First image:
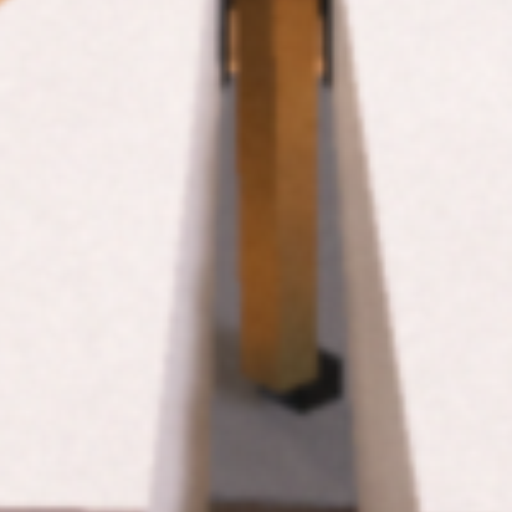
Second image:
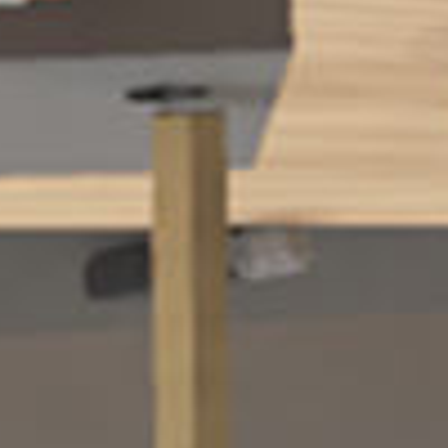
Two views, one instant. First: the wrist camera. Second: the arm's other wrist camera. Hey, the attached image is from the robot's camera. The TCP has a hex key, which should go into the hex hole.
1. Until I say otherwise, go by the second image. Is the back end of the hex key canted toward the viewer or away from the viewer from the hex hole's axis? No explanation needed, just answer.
Away

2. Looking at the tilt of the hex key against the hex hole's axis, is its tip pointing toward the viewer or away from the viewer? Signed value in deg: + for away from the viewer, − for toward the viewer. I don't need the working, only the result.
-8

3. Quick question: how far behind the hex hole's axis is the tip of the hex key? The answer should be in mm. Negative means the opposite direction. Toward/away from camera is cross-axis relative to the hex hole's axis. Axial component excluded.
-0.2

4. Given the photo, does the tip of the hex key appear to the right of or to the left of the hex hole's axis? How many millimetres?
Right, 1.9 mm

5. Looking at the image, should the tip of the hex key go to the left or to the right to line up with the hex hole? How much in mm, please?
Left, 1.9 mm
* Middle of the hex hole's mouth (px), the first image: (301,376)
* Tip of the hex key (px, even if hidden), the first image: (279,365)
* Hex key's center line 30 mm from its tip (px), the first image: (275,80)
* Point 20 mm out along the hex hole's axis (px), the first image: (299,215)
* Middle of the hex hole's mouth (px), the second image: (166,94)
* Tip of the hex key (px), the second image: (188,111)
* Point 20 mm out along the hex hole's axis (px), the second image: (170,322)
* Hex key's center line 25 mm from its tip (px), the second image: (192,396)
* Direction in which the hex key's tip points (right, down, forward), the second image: [-0.03, -0.99, -0.14]
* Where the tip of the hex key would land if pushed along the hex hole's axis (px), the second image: (188,92)
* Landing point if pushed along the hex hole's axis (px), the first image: (279,377)
